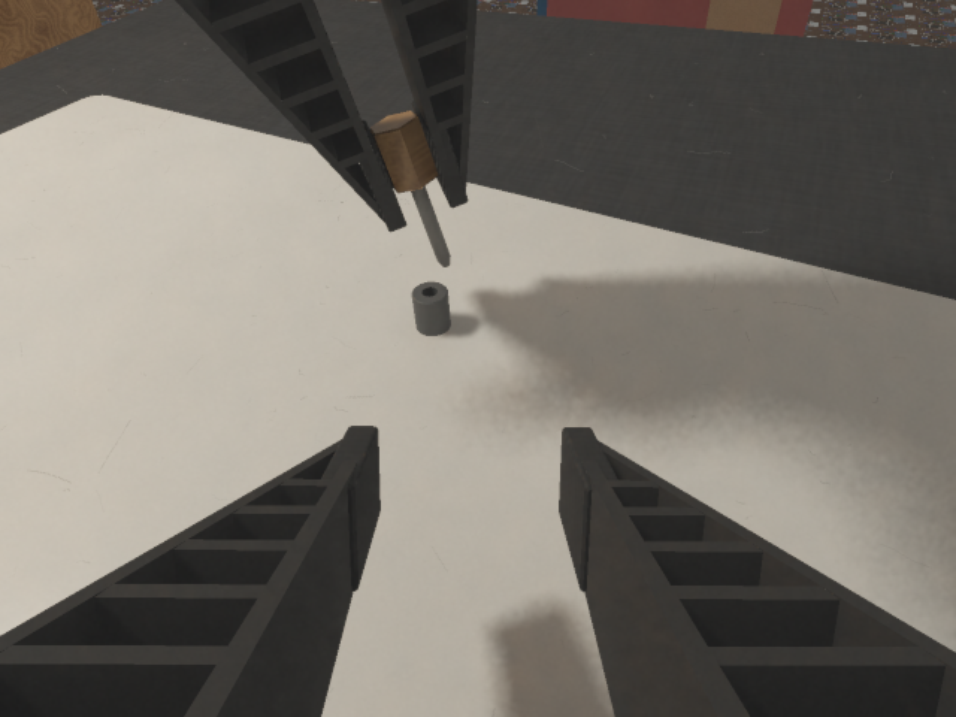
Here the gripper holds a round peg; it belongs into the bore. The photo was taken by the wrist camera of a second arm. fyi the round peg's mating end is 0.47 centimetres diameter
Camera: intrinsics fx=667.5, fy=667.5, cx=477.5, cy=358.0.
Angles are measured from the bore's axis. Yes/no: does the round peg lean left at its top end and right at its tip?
yes
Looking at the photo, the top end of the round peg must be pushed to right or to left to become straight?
right
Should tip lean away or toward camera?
away
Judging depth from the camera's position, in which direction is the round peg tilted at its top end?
Away from the camera's position
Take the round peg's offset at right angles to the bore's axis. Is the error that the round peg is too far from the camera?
Yes
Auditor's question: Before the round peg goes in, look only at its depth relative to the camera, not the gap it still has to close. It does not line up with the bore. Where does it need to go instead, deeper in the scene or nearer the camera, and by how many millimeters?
Nearer the camera, 7.5 mm
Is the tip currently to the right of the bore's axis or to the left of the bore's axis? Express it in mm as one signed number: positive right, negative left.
6.3
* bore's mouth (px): (429, 291)
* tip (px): (446, 265)
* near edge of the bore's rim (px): (430, 296)
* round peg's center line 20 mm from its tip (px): (426, 211)
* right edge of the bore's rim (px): (437, 291)
